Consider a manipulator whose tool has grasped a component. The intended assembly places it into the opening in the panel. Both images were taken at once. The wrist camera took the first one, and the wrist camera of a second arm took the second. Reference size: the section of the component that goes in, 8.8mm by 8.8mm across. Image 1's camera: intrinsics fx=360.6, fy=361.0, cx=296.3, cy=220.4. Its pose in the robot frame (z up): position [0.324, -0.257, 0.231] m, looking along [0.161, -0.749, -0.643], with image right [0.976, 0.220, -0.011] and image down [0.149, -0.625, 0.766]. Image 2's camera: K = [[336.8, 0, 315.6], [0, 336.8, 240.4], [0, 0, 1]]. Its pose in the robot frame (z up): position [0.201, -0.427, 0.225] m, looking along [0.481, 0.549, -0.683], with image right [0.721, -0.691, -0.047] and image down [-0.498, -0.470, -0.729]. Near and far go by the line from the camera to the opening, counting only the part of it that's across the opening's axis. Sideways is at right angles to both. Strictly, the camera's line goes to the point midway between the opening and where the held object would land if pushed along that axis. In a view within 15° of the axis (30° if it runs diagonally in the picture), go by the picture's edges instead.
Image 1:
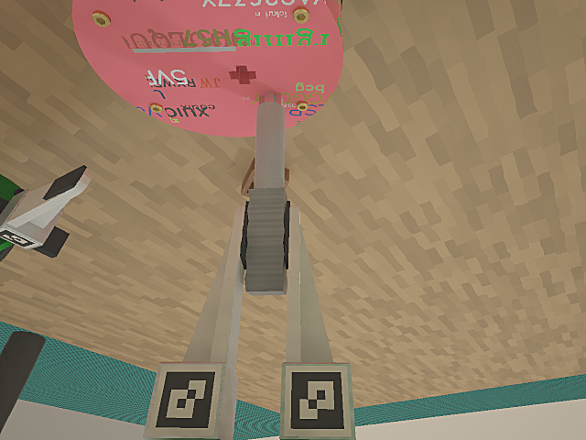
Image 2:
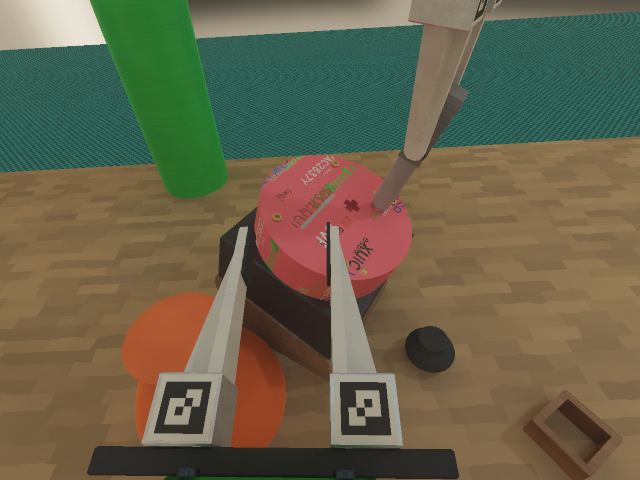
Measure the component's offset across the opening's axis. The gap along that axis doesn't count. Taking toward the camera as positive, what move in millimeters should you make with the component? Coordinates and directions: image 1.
10.8 mm
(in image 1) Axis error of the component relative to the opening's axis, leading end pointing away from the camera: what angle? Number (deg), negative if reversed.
-1
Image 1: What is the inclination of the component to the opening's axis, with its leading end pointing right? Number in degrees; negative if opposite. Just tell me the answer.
-1
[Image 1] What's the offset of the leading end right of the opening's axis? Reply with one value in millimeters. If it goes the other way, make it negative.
+11.0
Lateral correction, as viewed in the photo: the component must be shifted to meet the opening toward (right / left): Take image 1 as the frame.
Left
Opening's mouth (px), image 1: (242, 75)
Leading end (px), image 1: (271, 97)
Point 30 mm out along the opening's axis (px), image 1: (238, 147)
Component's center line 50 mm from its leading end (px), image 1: (268, 218)
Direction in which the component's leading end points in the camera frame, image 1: [0.00, -0.95, 0.31]
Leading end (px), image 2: (377, 208)
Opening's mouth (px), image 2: (351, 205)
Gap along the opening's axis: 0.2 mm
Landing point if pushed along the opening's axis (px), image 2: (376, 209)
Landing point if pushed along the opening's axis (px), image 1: (271, 97)
